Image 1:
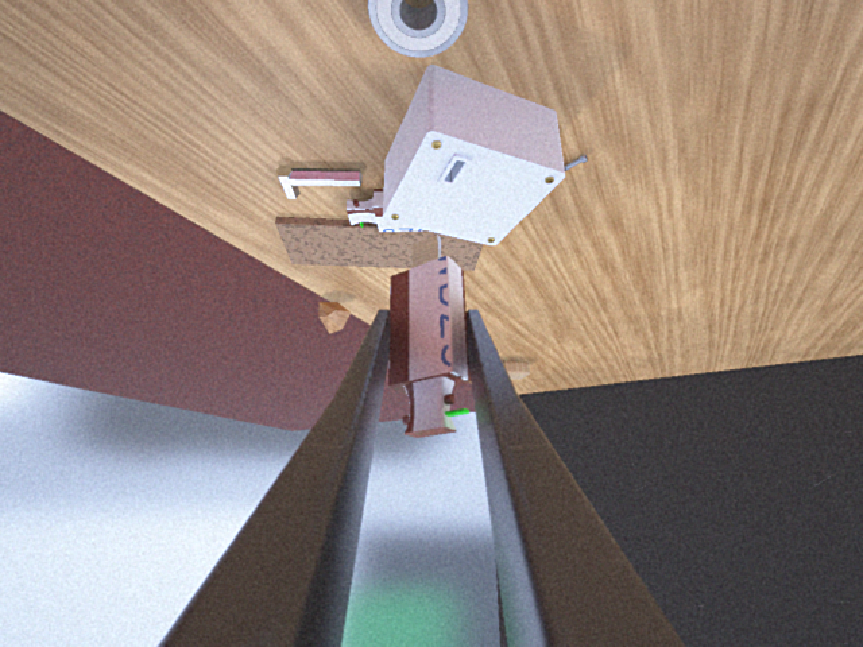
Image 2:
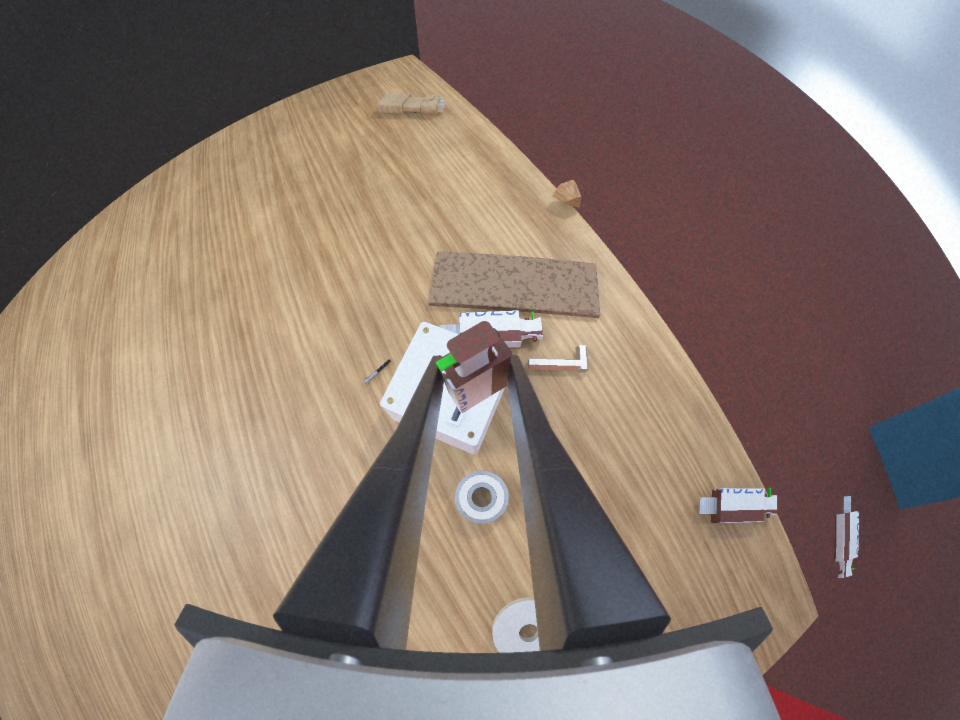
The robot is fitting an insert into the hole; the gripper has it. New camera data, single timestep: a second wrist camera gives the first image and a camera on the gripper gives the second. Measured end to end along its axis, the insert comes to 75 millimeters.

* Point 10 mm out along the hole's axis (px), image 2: x=457, y=405
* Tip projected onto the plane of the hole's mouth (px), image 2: x=478, y=412
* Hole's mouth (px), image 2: x=458, y=410
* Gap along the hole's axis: 35.1 mm
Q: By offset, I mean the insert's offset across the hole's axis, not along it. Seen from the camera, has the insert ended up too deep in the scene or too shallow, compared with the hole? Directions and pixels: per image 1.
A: Too shallow
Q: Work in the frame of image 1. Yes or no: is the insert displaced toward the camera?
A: Yes
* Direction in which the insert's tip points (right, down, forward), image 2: [0.02, 0.31, 0.95]
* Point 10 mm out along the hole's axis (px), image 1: x=454, y=191
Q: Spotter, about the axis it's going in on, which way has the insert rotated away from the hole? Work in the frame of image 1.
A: Clockwise
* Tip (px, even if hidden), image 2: x=478, y=395
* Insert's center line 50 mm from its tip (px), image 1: x=428, y=360
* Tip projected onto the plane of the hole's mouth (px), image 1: x=426, y=169
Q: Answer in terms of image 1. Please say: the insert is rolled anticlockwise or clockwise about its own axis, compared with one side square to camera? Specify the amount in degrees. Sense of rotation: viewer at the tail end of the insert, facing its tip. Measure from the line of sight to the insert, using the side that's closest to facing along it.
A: Anticlockwise, 32°
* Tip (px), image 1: x=425, y=240
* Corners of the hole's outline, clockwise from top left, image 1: x=457, y=160, x=465, y=162, x=451, y=183, x=443, y=181
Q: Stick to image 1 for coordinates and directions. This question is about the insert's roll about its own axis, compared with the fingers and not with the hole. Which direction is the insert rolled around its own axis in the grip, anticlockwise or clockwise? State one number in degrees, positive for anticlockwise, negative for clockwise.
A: +32
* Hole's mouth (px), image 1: x=454, y=172
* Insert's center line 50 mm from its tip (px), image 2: x=475, y=365
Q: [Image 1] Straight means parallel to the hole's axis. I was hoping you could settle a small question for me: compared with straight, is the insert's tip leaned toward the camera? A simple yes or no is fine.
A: No
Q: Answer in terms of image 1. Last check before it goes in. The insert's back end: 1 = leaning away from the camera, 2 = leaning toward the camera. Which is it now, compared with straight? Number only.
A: 2
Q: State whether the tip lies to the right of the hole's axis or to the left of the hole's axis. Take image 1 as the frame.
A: Left
